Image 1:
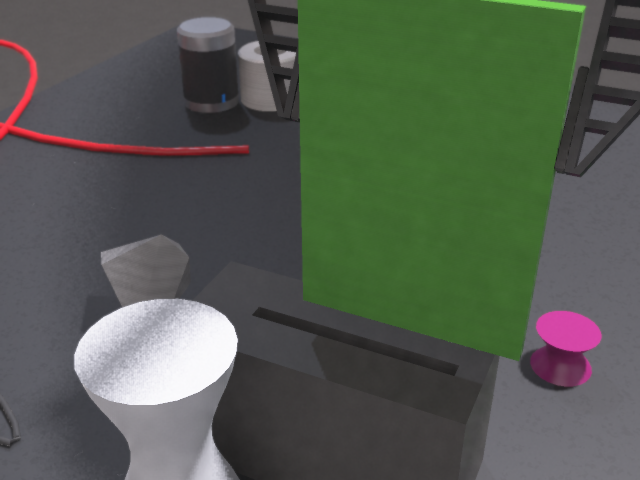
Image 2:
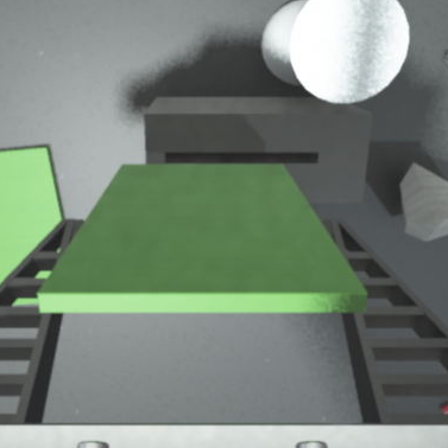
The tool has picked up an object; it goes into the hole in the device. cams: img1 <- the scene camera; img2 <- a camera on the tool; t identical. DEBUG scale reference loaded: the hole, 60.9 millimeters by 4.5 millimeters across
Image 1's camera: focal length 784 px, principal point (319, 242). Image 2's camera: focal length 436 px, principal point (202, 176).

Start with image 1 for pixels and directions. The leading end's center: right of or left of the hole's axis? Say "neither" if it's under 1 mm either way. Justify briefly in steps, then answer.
Leading end at (408, 325), hole at (351, 339)
Gap along the axis ≈ 8.8 mm
Pushed straight in, it lands at (406, 350)
Its miss has a component of 55.5 px right
Scale that way ≈ 3.63 px/mm
Offset = 55.5 / 3.63 = 15.3 mm
Answer: Right
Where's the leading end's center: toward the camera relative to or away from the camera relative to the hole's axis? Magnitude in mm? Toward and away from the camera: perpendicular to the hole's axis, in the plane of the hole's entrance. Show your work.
Image 1: leading end at (408, 325), hole at (351, 339)
Image 2: leading end at (202, 169), hole at (241, 157)
Let g be the gap along the axis, d the offset away from image 1's camera, and s the offset to the right in image 1
s ≈ 15.3 mm
In image 1 it looks 4.2 mm out along the axis: 0.76 g + 0.65 d - 0.03 s = 4.2
In image 2 it looks -0.6 mm out along the axis: 0.27 g + 0.96 d = -0.6
Solving: g = 8.8 mm, d = -3.1 mm
Answer: Toward, 3.1 mm
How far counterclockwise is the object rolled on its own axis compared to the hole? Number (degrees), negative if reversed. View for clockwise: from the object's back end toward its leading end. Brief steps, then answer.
Across its leading end, its midline runs from (306, 296) to (520, 356)
Matched to the hole, that would run from (306, 296) to (520, 356)
So it's rolled about 0°
Answer: 0
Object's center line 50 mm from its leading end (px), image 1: (420, 158)
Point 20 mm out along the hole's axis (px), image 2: (246, 172)
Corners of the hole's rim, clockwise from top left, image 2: (164, 152), (318, 152), (317, 163), (164, 163)
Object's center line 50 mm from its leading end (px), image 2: (202, 221)
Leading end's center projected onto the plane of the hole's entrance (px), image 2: (202, 163)
